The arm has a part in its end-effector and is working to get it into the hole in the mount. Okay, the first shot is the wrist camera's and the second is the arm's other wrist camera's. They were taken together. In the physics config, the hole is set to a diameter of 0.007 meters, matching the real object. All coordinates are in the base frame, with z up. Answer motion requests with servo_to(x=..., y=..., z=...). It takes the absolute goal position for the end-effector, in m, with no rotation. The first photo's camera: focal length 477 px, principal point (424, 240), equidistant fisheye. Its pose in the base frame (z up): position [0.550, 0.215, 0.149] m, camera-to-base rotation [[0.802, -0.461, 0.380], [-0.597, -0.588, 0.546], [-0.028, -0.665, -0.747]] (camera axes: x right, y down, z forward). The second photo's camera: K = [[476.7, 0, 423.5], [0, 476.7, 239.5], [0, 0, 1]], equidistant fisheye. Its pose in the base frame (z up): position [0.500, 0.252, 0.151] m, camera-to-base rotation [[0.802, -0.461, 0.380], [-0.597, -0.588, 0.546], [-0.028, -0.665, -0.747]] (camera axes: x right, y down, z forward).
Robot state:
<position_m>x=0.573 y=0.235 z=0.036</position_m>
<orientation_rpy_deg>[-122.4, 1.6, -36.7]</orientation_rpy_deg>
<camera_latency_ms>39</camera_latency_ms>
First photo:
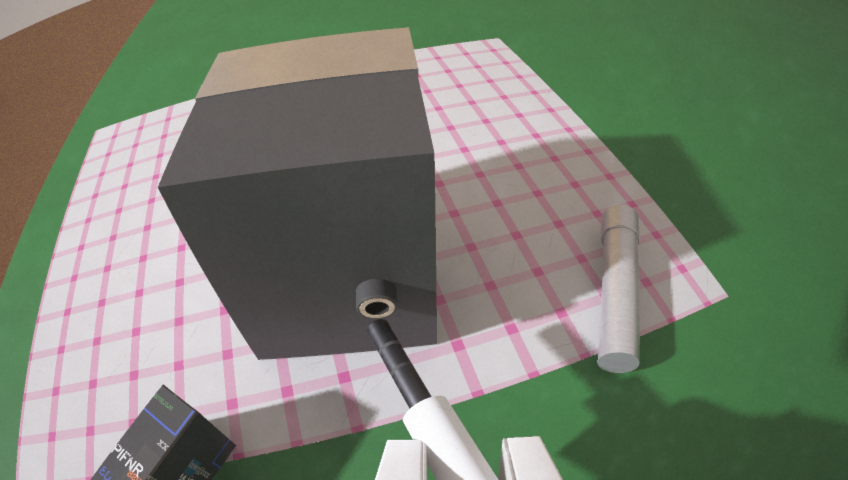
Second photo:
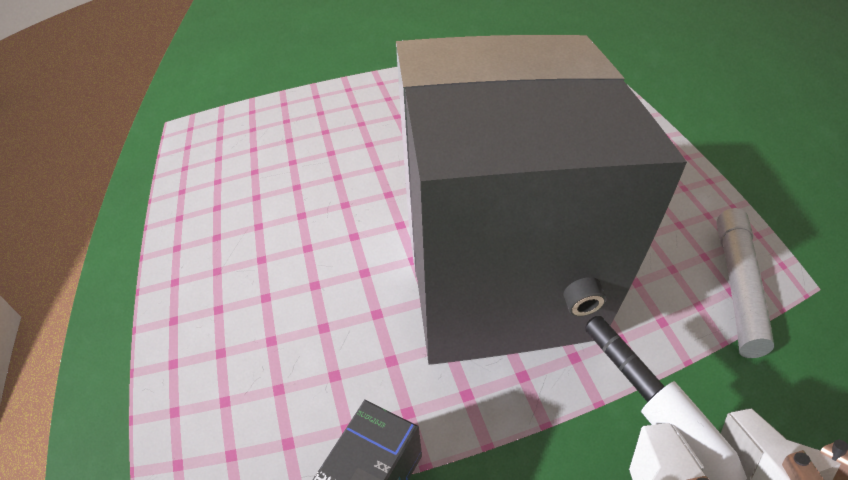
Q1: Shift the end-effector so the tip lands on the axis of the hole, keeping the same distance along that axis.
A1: servo_to(x=0.573, y=0.235, z=0.036)
